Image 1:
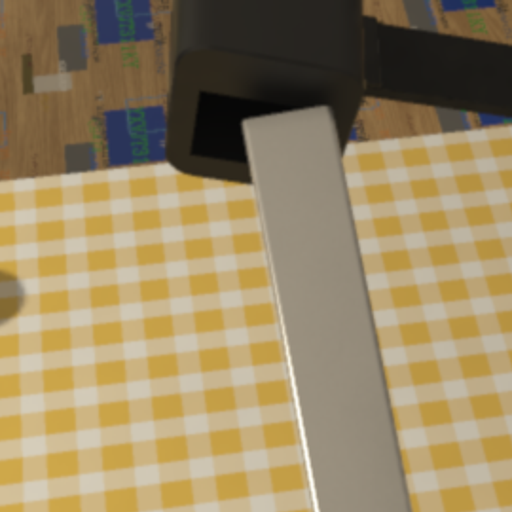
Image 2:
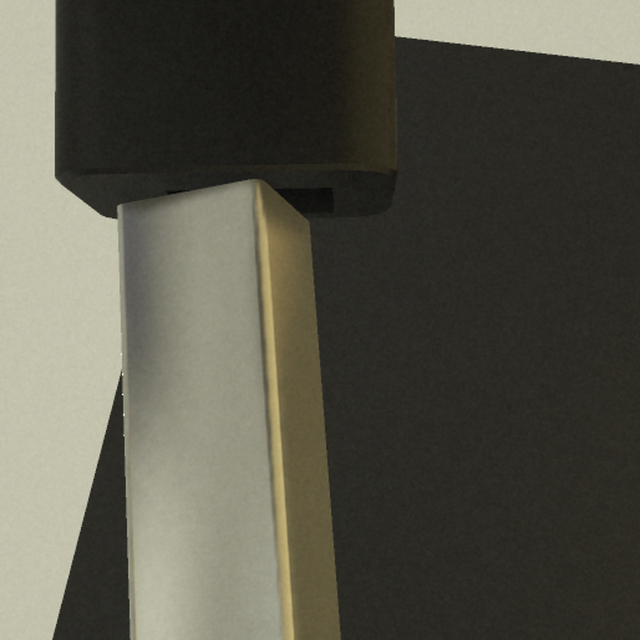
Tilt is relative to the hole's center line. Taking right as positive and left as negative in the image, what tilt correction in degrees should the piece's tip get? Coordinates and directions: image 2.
3°
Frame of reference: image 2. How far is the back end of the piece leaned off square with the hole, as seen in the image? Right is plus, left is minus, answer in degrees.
3°
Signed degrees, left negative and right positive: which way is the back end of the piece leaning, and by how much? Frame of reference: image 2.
+3°
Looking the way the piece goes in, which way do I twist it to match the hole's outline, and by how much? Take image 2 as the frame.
Clockwise, 16°
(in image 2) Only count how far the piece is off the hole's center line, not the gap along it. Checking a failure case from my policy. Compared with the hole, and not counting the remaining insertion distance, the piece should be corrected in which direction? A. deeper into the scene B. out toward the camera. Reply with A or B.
A
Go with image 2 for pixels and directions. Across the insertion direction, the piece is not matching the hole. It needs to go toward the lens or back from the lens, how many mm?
Back from the lens, 7 mm.
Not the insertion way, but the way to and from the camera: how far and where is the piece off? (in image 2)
7 mm too close to the camera
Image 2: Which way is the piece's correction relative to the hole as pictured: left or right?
Right
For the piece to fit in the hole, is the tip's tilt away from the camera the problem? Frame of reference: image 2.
Yes
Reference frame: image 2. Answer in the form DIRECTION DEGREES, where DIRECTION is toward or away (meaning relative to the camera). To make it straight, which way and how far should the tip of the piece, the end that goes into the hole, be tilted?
toward 11
